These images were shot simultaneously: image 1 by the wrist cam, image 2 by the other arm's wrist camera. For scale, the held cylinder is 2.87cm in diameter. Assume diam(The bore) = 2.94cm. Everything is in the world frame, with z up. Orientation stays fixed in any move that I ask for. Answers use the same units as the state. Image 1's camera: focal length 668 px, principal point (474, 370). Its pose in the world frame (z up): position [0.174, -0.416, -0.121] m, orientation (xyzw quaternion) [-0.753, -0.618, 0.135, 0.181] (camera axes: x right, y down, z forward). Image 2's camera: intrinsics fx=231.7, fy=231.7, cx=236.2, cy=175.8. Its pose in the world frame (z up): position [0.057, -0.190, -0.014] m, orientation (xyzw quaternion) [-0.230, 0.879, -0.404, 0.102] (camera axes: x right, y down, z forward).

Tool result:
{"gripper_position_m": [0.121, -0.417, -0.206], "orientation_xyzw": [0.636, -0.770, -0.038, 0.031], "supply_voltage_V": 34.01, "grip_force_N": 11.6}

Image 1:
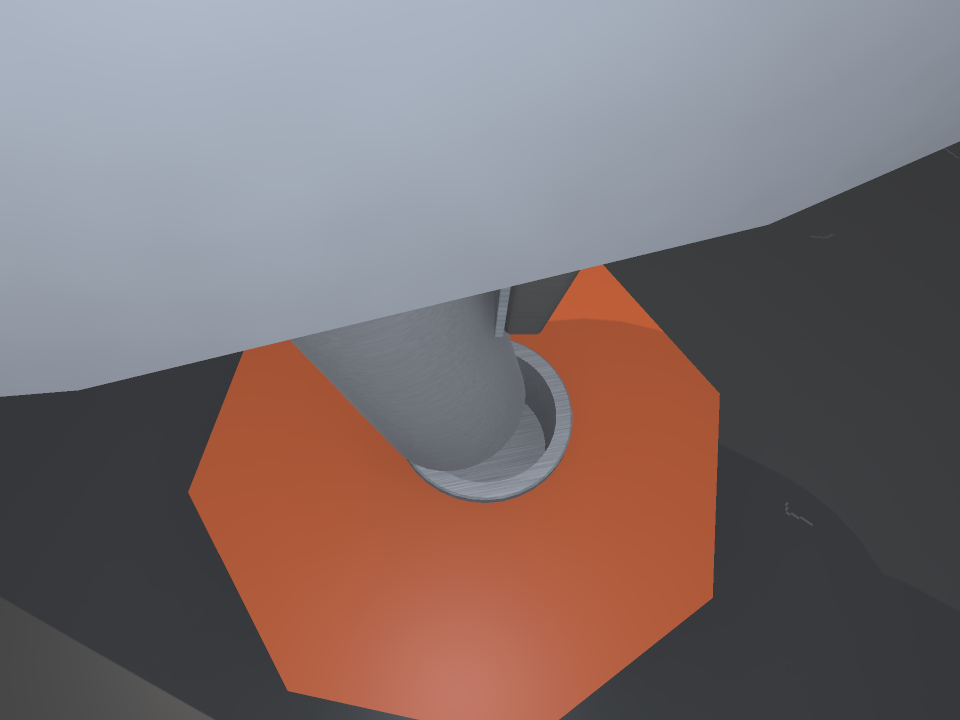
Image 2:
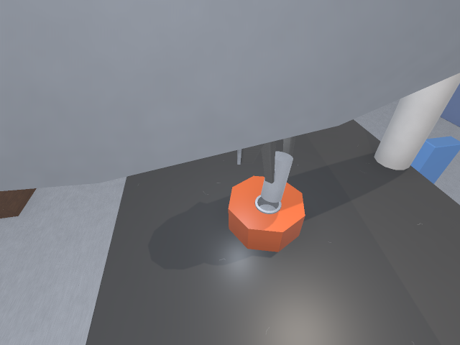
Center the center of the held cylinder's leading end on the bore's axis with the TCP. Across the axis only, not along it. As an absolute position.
[0.122, -0.411, -0.206]

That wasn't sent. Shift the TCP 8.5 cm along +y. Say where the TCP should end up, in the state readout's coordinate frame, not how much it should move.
[0.121, -0.332, -0.206]
